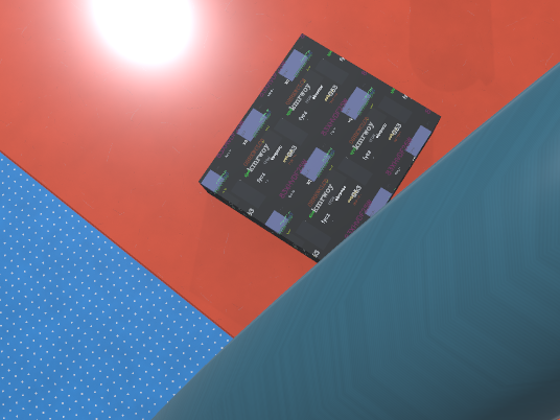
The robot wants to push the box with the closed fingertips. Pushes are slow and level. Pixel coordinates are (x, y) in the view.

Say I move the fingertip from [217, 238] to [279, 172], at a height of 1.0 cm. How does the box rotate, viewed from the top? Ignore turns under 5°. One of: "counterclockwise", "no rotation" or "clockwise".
clockwise
